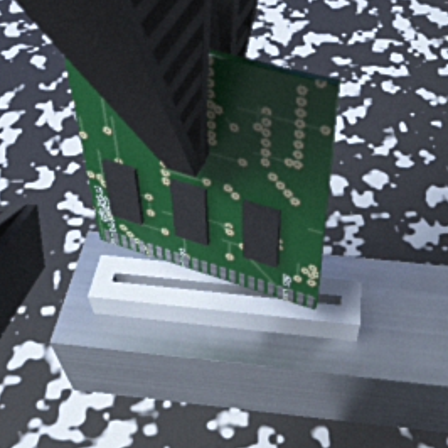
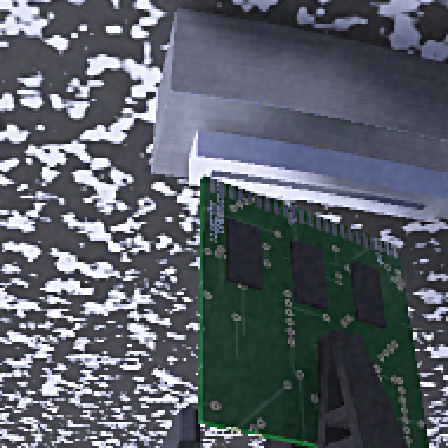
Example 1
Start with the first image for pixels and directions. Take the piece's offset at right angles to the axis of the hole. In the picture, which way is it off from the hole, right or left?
left

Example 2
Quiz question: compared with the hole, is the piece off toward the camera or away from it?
Away from it

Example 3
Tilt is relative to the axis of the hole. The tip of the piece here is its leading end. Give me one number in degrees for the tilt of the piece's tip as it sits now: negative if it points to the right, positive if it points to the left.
+2°

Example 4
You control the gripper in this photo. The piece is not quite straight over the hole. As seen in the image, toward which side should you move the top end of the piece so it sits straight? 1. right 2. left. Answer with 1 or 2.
2

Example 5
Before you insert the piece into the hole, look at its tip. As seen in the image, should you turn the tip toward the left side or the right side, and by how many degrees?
The right side, 2 degrees

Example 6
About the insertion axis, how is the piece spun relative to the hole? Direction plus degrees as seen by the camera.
CW 15°

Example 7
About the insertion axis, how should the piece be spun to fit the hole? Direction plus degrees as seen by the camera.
CCW 15°

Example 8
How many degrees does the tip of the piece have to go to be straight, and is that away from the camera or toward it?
8°, away from the camera

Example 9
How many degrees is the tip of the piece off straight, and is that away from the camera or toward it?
8°, toward the camera

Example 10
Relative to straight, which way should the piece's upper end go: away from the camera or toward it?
Its upper end should go toward the camera.
